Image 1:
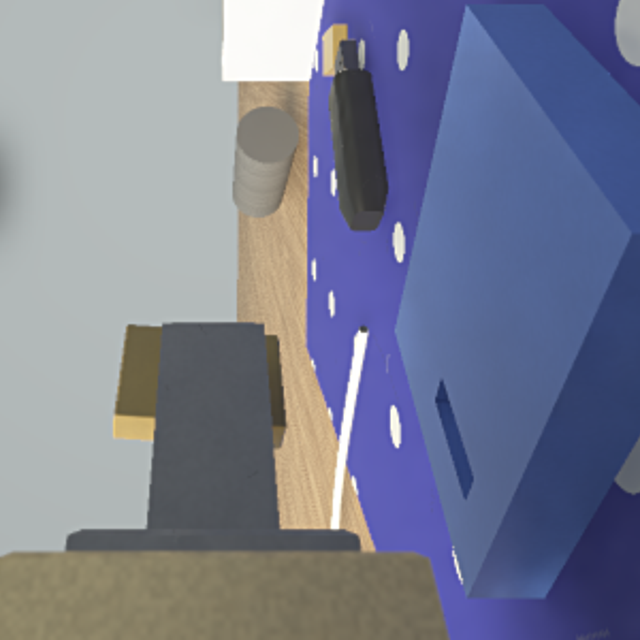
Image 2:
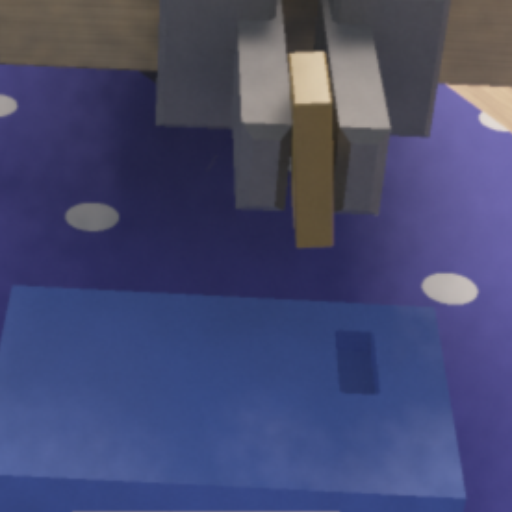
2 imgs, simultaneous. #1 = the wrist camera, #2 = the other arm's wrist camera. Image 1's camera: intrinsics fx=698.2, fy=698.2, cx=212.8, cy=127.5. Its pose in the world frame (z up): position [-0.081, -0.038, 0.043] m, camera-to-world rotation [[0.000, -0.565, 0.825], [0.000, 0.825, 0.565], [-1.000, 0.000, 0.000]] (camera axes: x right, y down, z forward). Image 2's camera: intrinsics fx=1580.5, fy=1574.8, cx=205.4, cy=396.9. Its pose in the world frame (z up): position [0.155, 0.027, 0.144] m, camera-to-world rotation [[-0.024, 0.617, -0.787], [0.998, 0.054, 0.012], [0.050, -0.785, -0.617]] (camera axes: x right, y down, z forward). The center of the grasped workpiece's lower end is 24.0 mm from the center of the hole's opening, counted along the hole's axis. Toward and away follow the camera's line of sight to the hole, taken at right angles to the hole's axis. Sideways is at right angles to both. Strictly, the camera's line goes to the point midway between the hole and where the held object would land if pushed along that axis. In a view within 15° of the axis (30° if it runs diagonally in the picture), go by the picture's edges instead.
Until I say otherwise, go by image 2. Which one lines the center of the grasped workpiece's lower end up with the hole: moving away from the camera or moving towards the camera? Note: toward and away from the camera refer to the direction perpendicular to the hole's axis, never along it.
away
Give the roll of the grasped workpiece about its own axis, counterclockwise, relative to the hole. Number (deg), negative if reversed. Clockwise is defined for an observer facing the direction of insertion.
1.2
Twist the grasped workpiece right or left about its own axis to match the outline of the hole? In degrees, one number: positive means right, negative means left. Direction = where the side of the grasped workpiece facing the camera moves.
-1.2
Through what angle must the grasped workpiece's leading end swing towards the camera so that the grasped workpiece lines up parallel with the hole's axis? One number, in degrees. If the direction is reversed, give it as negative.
1.1
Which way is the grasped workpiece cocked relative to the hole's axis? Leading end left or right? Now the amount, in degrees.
5.8 deg right
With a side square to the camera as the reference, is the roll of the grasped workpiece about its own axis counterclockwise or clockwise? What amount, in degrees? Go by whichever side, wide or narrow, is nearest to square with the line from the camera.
2.7 deg counterclockwise
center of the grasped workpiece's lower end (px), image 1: [280, 389]
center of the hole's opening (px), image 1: [452, 436]
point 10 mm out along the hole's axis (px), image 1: [379, 436]
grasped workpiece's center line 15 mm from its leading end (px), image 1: [165, 381]
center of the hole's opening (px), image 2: [357, 361]
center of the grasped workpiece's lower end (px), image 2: [311, 219]
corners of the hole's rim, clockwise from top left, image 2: [334, 329], [373, 331], [380, 395], [339, 393]
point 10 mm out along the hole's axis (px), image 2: [364, 304]
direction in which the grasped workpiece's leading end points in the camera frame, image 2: [0.05, 0.78, 0.62]
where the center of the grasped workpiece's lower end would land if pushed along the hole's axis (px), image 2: [296, 363]
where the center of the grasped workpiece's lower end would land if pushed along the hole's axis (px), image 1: [463, 389]
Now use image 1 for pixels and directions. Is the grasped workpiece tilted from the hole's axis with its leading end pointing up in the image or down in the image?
down
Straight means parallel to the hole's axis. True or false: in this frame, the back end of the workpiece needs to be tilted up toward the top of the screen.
False
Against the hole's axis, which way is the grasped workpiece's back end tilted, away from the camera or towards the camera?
towards
